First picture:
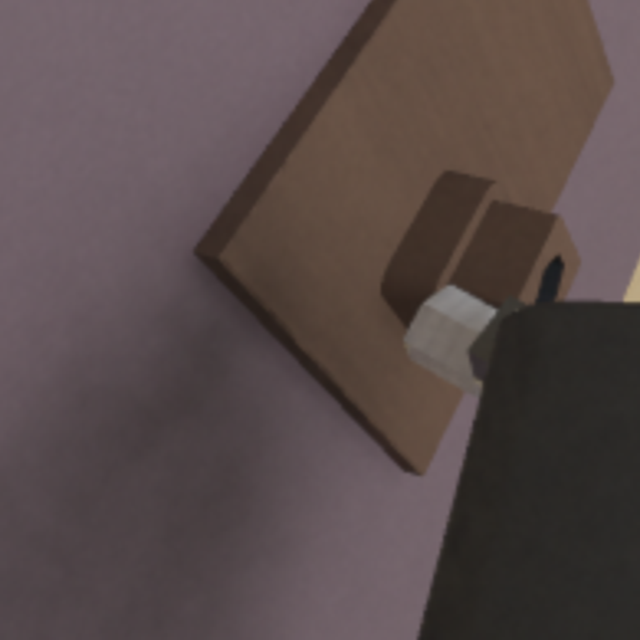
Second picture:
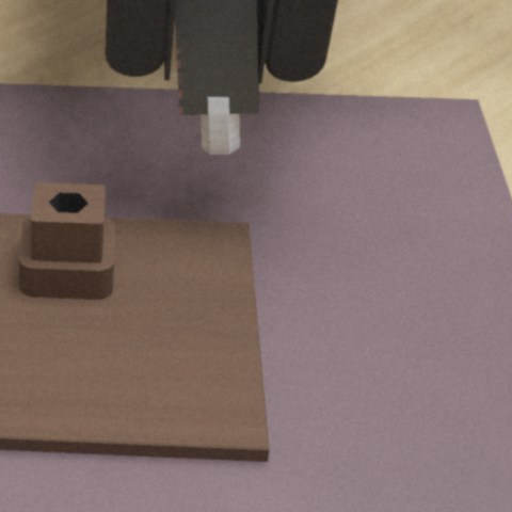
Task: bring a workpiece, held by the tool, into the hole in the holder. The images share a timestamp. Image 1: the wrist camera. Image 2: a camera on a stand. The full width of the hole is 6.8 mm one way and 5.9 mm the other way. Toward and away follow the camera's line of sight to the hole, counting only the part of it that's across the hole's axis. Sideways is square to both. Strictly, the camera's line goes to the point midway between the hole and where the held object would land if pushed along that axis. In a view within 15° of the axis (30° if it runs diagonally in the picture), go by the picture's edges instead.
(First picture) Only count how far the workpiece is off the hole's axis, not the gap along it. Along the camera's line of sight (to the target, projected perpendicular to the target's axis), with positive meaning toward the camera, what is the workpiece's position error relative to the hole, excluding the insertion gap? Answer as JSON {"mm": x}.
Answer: {"mm": 29.1}
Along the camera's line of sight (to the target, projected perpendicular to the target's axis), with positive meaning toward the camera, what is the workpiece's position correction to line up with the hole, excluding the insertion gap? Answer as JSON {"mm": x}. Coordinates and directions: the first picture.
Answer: {"mm": -29.1}
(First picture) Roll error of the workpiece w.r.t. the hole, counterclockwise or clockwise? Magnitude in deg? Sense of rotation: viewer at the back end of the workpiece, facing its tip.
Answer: 6° clockwise
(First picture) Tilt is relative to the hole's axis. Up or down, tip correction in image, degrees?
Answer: Down 13°
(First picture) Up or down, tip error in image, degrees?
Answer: Up 13°
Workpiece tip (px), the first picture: [428, 320]
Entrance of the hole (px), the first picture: [550, 283]
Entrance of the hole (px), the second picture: [68, 202]
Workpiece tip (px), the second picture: [220, 148]
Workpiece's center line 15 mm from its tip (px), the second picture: [218, 65]
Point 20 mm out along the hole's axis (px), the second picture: [70, 99]
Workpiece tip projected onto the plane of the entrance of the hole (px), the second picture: [219, 158]
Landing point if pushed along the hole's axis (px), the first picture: [407, 315]
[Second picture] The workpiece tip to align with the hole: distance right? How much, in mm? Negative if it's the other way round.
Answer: -25.2
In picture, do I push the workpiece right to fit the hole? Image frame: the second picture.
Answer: No
